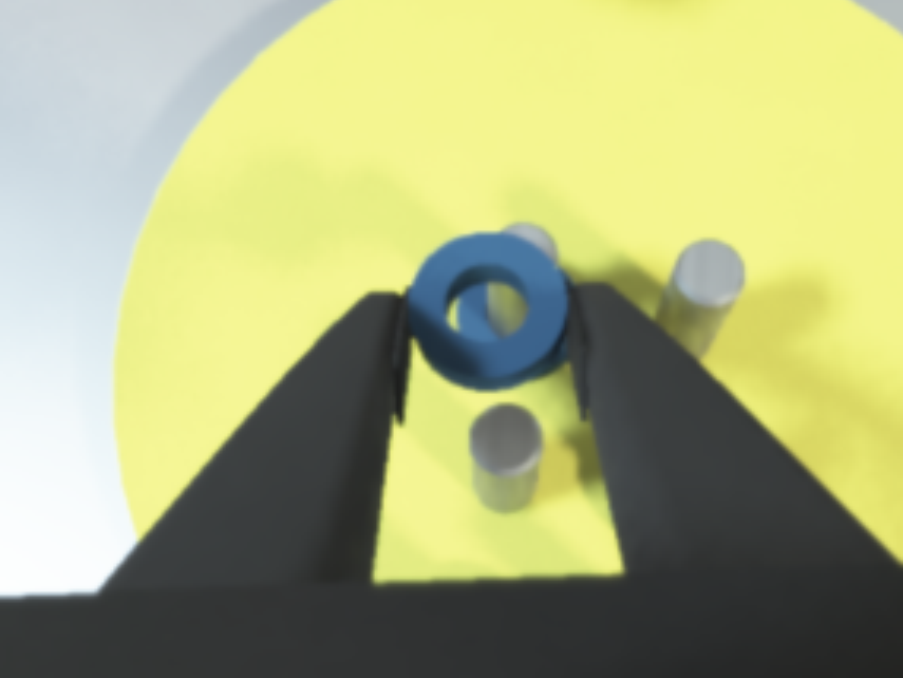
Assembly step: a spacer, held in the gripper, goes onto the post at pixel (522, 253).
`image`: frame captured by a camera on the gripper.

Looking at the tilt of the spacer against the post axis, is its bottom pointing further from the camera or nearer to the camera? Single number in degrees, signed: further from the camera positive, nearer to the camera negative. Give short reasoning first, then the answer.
Bottom at [489, 320]
10 mm back along its center line: [484, 284]
If it were straight, that would be at [488, 292]
The difference has a component of 8.2 px further from the camera
At about 8.97 px/mm, that's 8.2 / 8.97 = 0.9 mm
Its tail end leans asin(0.9 / 10) = 5° that way, so its bottom points nearer to the camera
Final answer: -5
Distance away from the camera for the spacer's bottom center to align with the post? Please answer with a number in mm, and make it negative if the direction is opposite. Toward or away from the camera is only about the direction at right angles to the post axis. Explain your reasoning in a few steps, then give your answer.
Bottom at [489, 320], post at [522, 253]
Gap along the axis ≈ 6.7 mm
Pushed straight on, it lands at [489, 337]
Its miss has a component of 84.6 px nearer to the camera
Scale that way ≈ 7.98 px/mm
Offset = 84.6 / 7.98 = 10.6 mm
Final answer: 10.6
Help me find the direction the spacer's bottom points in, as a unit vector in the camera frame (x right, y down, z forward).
[0.06, 0.43, 0.90]
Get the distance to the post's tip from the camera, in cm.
15.7 cm
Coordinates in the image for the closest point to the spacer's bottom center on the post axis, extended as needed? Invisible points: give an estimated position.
[523, 233]
